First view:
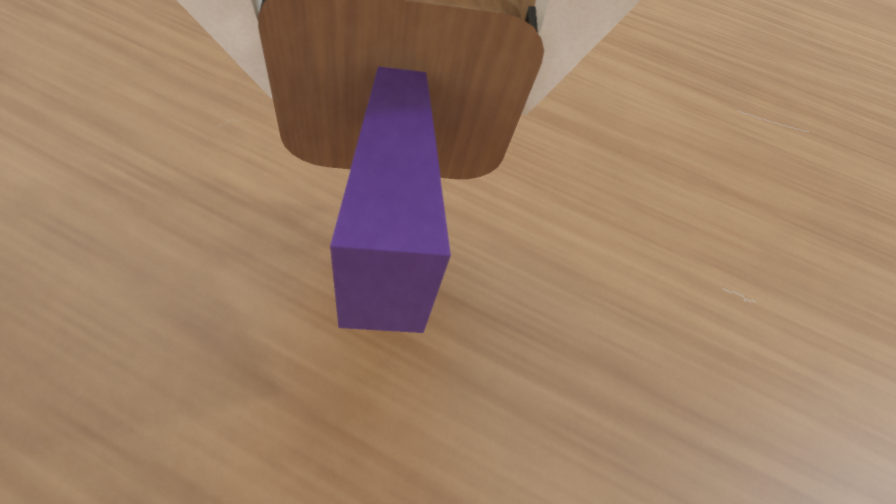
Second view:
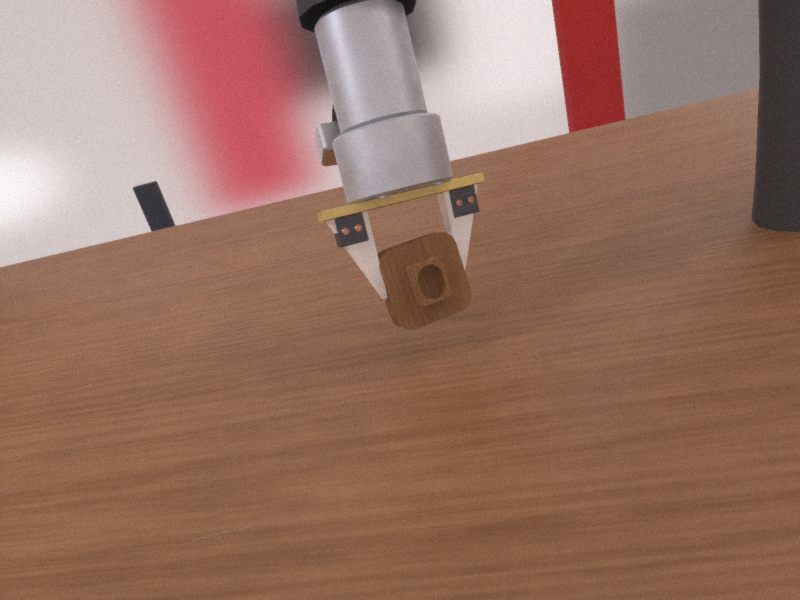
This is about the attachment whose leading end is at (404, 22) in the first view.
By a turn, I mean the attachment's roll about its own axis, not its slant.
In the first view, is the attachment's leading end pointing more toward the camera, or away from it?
Away

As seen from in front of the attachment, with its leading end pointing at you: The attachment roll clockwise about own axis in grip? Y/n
No
